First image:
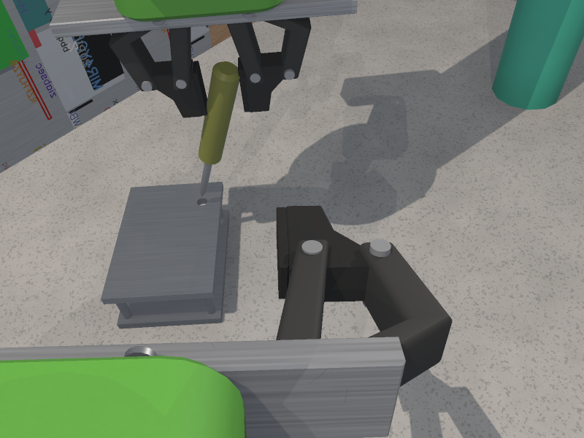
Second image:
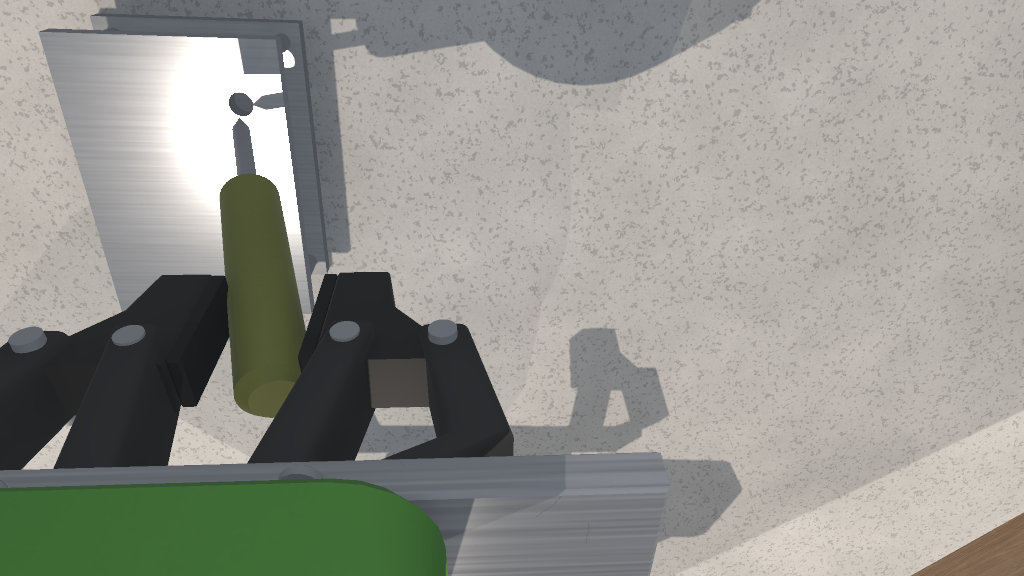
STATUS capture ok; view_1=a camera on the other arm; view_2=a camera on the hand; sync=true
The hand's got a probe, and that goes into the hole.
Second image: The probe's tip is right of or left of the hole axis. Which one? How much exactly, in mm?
1.2 mm right
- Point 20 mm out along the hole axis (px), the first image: x=195, y=178
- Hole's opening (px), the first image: x=202, y=201
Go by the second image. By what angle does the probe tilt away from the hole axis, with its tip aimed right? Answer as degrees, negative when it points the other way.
-17
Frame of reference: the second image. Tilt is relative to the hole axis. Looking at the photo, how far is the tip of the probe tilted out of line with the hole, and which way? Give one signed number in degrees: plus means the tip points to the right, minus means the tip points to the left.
-17°
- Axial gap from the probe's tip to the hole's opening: 6.9 mm
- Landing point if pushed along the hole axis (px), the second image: x=247, y=112
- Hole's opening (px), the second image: x=241, y=104
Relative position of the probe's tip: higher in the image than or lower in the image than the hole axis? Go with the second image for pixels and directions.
Lower
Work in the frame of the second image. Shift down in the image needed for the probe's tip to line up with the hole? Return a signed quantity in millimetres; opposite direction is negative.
-2.1
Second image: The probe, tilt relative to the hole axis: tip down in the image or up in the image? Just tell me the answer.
Up
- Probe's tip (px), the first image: x=201, y=196
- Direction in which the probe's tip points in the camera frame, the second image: [-0.35, -0.62, 0.70]
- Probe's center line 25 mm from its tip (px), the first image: x=206, y=171
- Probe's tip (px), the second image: x=239, y=119
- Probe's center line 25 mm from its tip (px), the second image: x=245, y=165
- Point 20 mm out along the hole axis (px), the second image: x=216, y=126
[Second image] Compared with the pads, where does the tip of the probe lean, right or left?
Left
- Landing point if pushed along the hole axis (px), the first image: x=203, y=204
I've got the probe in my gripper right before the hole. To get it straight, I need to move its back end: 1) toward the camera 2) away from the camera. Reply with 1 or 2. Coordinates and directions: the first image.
2
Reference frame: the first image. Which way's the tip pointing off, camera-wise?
Away from the camera.
